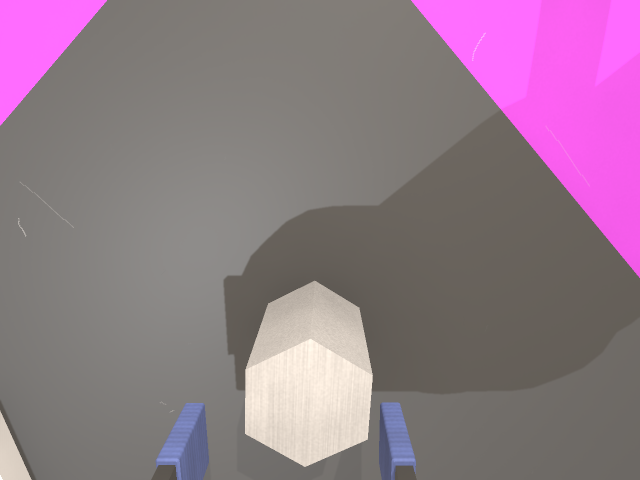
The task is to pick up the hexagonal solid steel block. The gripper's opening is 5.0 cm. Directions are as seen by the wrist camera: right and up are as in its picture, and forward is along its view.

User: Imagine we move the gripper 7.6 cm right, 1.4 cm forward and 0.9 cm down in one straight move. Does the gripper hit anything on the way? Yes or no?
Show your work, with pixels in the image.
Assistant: Path of the gripper's tip: (293, 432) to (529, 441)
Height above the table: 3.0 cm to 1.7 cm
After 2.1 cm, a finger hits the hexagonal solid steel block at (268, 446).
Answer: Yes
